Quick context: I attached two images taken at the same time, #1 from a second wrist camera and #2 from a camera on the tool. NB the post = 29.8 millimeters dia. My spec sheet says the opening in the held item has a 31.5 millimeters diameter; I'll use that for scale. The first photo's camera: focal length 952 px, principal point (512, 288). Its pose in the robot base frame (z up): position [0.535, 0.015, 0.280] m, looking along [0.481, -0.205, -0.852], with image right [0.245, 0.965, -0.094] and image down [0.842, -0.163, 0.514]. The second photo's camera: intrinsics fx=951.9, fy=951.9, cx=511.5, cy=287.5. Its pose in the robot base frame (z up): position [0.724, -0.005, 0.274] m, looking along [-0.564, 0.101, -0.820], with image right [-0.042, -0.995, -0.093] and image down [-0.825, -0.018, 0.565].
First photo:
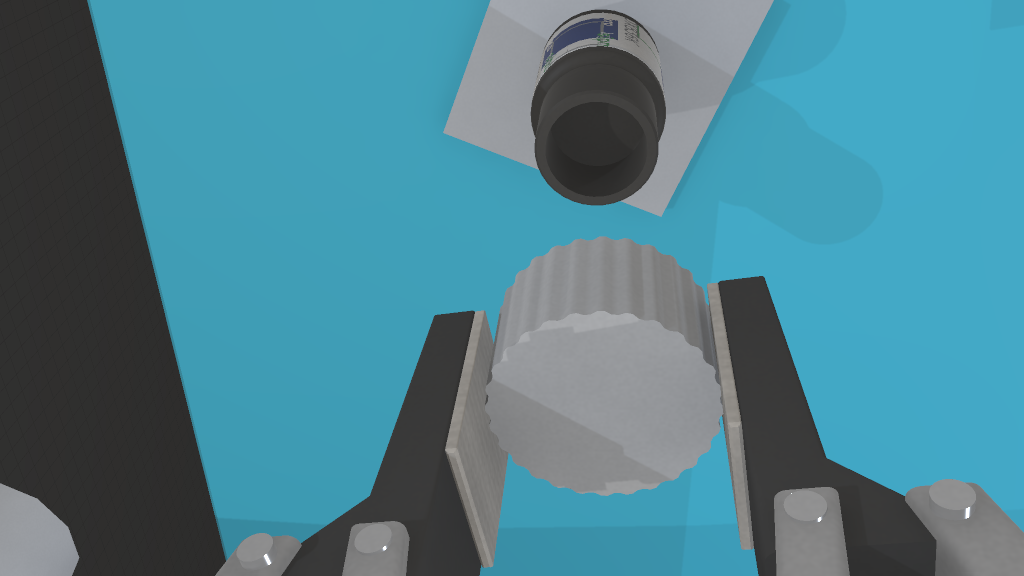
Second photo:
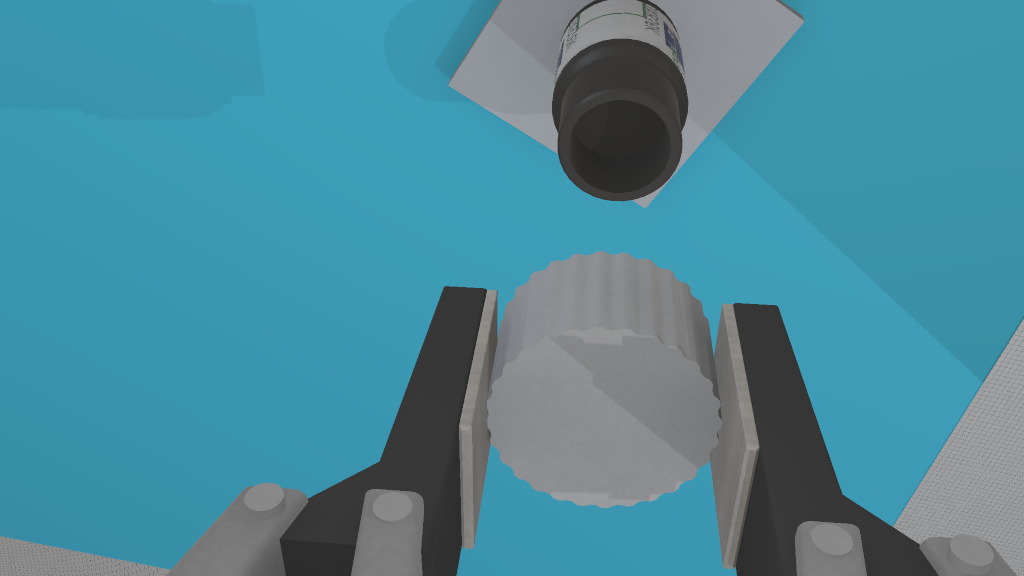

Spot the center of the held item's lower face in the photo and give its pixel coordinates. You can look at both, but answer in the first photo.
(604, 328)
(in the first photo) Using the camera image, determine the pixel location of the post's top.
(596, 150)
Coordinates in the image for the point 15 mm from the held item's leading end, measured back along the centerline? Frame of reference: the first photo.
(603, 383)
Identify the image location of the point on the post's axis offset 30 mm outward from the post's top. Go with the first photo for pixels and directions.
(593, 205)
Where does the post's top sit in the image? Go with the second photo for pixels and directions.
(619, 147)
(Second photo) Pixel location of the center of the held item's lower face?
(603, 341)
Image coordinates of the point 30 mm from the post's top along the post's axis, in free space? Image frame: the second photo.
(619, 210)
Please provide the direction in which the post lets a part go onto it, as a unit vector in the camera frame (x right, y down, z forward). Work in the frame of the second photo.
[0.09, -0.57, 0.82]
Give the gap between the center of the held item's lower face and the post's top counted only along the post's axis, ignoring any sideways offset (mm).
76.9
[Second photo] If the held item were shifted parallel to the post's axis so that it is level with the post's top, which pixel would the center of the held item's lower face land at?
(608, 144)
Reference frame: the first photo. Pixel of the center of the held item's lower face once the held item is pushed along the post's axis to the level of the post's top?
(607, 151)
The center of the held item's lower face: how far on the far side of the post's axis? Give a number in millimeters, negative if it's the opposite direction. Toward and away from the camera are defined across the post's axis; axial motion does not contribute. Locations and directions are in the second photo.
-0.9
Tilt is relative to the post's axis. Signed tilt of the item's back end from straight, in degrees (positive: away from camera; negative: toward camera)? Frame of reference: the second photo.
-2°
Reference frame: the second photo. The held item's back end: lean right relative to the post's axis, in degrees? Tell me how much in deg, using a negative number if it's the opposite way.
0
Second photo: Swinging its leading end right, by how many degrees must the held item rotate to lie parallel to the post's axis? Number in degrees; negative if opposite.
0
